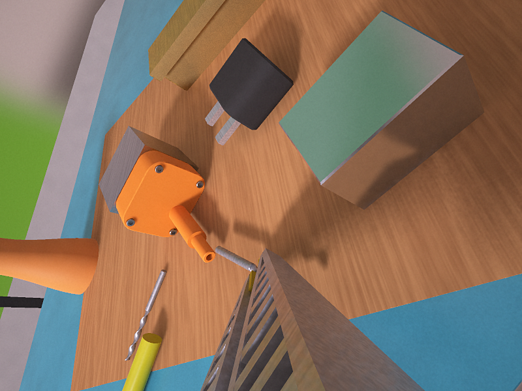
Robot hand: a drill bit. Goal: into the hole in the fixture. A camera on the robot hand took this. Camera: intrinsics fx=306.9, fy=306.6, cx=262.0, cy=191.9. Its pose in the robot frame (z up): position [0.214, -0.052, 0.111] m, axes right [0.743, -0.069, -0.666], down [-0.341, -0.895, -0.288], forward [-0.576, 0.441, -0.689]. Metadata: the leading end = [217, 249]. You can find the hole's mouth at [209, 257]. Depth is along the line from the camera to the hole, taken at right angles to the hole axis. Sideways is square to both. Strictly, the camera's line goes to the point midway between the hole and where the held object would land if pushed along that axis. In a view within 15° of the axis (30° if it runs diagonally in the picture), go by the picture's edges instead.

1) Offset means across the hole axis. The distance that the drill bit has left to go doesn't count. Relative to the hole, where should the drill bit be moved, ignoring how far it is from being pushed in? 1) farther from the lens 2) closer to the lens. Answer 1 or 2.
1
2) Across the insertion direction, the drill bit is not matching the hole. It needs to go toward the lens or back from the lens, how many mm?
Back from the lens, 3.4 mm.
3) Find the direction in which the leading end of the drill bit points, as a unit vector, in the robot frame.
[-0.86, 0.51, -0.01]
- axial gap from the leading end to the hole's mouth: 2.3 mm
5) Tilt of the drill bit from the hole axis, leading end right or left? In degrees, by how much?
left, 14.1 degrees
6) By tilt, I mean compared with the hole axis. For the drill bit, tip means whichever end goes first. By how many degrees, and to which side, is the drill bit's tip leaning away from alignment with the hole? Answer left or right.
14.1 degrees, left
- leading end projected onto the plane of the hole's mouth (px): [215, 246]
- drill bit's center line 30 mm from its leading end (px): [255, 269]
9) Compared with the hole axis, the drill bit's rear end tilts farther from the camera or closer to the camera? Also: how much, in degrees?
closer, 9.7 degrees
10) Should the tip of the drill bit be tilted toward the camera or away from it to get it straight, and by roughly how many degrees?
Toward the camera, 9.7°
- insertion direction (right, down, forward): [-0.55, -0.44, 0.71]
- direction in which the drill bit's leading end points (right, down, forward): [-0.66, -0.16, 0.73]
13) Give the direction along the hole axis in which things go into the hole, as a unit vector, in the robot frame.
[-0.67, 0.74, 0.00]
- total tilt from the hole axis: 17.1 degrees
